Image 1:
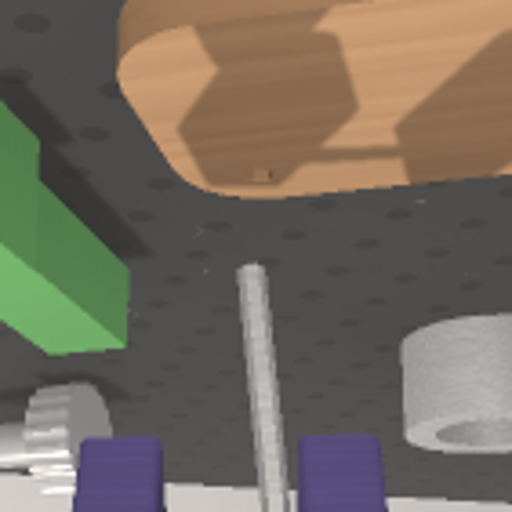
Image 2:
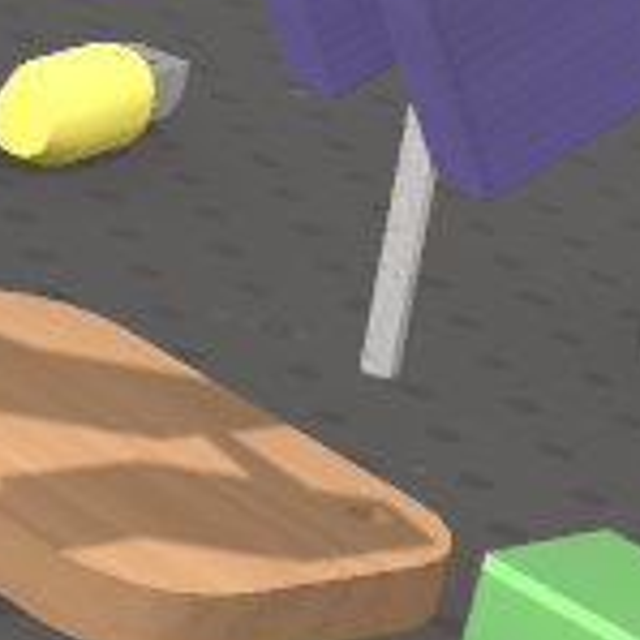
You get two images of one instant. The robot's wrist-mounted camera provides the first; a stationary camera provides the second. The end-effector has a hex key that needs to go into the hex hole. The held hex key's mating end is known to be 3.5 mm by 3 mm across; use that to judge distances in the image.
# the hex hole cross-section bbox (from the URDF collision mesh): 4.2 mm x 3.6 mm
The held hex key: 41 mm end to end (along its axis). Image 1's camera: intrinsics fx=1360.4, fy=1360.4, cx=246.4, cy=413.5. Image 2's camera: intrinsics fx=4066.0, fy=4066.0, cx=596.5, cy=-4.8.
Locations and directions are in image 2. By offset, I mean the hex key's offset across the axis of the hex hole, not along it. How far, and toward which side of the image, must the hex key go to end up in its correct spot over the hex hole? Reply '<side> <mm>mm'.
right 3mm

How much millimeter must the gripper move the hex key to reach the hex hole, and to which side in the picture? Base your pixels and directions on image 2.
3 mm to the right

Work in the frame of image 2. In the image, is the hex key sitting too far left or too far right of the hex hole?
Left

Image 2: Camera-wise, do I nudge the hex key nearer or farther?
farther

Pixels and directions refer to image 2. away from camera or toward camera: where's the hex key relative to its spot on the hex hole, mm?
toward camera, 3 mm

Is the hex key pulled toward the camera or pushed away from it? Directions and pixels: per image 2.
pulled

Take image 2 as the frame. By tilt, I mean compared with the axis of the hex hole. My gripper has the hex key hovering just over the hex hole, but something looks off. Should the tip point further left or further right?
Further left.

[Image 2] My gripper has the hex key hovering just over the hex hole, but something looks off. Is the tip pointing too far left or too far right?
Too far right.

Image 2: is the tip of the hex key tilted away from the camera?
no

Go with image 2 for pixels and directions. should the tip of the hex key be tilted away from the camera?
yes
